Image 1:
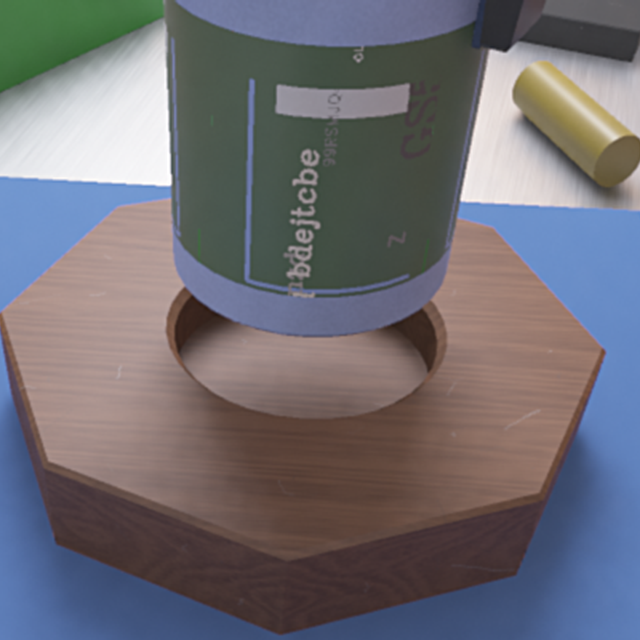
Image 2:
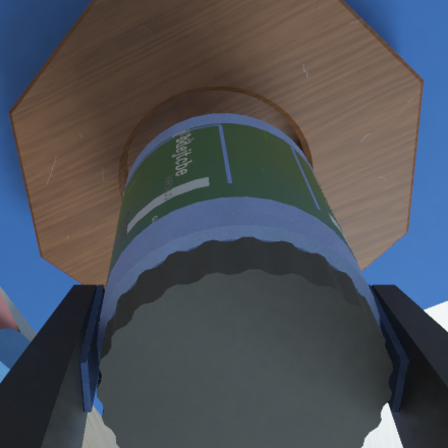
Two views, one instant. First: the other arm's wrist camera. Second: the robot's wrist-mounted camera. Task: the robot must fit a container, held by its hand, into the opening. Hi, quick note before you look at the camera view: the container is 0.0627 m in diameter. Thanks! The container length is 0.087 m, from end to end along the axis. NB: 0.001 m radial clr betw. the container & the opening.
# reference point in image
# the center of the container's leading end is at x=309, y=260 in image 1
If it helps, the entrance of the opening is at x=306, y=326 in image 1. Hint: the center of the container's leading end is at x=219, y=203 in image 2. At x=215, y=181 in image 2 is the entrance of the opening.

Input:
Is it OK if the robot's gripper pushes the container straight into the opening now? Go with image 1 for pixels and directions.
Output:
Yes. It's lined up and straight, so push it straight in.
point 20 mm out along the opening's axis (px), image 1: x=312, y=253
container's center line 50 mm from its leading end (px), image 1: x=326, y=32
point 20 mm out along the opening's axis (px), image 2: x=218, y=207
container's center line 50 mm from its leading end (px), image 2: x=230, y=289
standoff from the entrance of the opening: 18 mm
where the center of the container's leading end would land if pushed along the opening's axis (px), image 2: x=217, y=180
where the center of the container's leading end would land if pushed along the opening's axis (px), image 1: x=303, y=326
